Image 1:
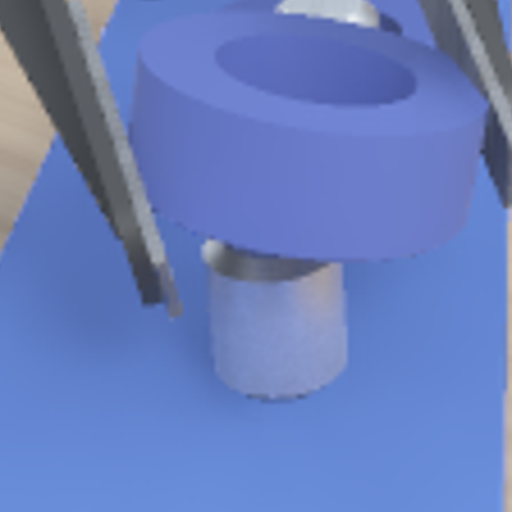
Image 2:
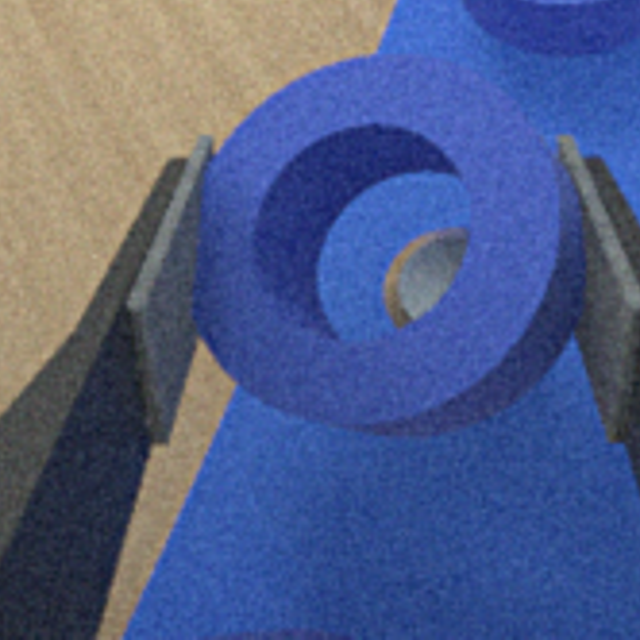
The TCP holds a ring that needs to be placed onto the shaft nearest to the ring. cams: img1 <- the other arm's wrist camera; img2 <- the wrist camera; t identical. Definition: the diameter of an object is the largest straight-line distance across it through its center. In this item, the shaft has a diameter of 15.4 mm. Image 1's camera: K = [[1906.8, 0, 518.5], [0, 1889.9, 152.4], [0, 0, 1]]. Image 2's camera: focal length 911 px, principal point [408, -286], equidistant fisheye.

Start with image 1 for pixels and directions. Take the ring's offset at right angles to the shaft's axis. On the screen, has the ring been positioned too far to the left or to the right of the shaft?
It has been positioned too far to the right.
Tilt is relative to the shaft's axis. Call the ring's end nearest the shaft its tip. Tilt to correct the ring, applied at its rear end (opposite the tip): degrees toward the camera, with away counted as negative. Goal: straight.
6°
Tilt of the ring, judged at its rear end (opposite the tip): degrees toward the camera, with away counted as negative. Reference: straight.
-6°
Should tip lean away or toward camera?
away
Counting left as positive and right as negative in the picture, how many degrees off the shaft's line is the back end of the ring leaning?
-12°
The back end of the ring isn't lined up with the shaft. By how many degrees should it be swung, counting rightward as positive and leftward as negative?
-12°
